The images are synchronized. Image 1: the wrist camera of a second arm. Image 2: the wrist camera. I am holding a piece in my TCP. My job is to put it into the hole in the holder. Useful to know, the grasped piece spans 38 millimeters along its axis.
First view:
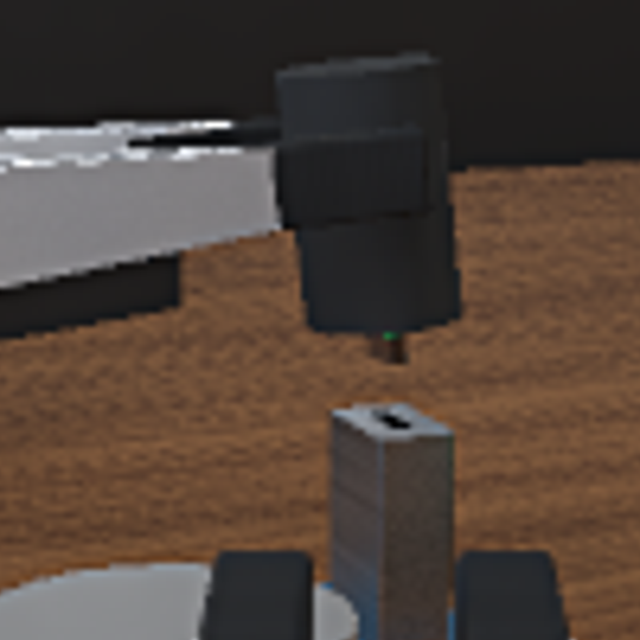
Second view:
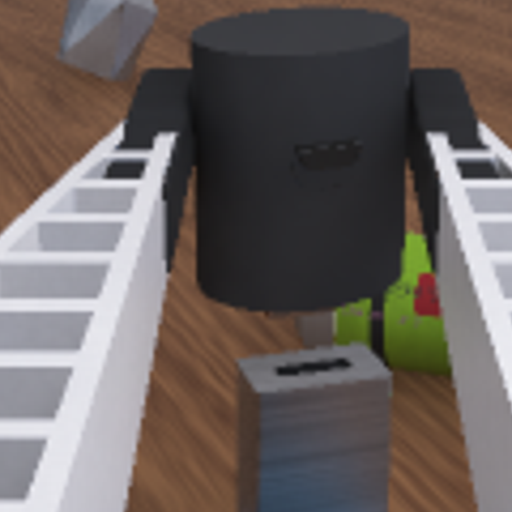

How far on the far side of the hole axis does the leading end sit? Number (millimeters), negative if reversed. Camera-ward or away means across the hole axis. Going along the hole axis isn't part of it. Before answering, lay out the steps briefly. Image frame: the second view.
The second view: leading end at (301, 311), hole at (313, 367)
The first view: leading end at (388, 359), hole at (392, 421)
Let g be the gap along the axis, d the offset away from the second view's camera, and s the offset to the right in the second view
s ≈ -1.6 mm
In the second view it looks 6.9 mm out along the axis: 0.91 g + 0.42 d = 6.9
In the first view it looks -0.6 mm across the axis (right is positive): 1.0 d + 0.06 s = -0.6
Solving: g = 7.8 mm, d = -0.5 mm
Answer: -0.5

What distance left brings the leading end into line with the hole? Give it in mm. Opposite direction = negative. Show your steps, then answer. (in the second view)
Leading end at (301, 311), hole at (313, 367)
Gap along the axis ≈ 7.8 mm
Pushed straight in, it lands at (300, 368)
Its miss has a component of 12.5 px left
Scale that way ≈ 7.74 px/mm
Offset = 12.5 / 7.74 = 1.6 mm
Answer: -1.6

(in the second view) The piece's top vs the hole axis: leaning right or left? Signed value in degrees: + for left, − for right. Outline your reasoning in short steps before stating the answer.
Leading end at (301, 311)
30 mm back along its center line: (301, 90)
If it were straight, that would be at (304, 82)
The difference has a component of 2.4 px left
At about 8.18 px/mm, that's 2.4 / 8.18 = 0.3 mm
Its top leans asin(0.3 / 30) = 1° that way, so its leading end points right
Answer: 1

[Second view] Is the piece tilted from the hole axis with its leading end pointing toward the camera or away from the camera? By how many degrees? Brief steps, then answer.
If it were straight, the piece would be seen about 68° from end-on
It's seen about 61° from end-on
Its top leans 68 - 61 = 7° toward the camera, so its leading end points away from the camera
Answer: away, 7°

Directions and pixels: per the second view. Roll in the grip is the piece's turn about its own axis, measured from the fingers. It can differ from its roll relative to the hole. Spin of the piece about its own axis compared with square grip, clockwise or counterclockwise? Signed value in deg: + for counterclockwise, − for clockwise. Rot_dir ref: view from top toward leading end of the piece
17

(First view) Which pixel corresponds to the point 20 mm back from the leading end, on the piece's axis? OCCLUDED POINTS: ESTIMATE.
(371, 206)

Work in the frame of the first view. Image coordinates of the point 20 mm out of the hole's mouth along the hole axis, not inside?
(393, 268)

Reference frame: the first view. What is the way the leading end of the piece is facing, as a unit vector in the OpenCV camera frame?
[0.11, 0.96, 0.26]

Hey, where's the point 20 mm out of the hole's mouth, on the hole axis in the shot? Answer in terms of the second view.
(315, 219)

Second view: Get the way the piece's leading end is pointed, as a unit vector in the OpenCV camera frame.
[0.00, 0.95, 0.30]

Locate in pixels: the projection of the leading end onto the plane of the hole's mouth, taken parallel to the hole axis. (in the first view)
(387, 418)
